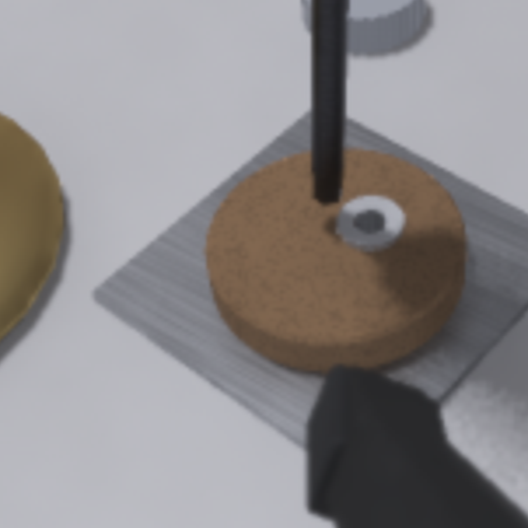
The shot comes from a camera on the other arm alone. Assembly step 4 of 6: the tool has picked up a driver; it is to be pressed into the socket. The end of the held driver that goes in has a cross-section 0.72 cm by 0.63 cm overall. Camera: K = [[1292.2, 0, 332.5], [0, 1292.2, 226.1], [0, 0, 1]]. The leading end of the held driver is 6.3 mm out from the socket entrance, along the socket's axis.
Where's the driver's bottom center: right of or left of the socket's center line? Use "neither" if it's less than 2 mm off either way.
Left

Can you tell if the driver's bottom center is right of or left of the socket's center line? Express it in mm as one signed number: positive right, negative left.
-9.1

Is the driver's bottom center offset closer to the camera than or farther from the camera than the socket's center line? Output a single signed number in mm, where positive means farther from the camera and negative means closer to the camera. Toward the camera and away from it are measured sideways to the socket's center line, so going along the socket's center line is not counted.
2.6

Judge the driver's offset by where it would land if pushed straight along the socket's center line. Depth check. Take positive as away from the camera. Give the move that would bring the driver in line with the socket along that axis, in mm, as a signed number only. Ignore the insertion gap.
-2.6

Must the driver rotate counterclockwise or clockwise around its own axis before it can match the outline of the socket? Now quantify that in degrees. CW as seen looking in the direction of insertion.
Hard to tell from this view: probably between 28 degrees clockwise and 7 degrees counterclockwise. I'd look again from closer, or from another side.

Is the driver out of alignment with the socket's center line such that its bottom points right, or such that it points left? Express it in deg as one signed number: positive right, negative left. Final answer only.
-4

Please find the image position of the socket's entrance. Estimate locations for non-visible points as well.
(370, 220)

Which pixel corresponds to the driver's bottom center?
(327, 195)

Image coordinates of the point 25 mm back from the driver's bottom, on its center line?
(328, 113)

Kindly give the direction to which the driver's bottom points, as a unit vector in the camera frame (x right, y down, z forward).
[-0.01, 0.67, 0.74]

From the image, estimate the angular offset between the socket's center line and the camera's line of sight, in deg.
42

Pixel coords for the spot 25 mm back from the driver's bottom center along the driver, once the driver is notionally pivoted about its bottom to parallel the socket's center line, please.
(320, 113)

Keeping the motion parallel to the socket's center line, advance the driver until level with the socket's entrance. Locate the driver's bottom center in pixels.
(329, 214)

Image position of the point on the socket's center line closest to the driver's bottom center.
(369, 201)
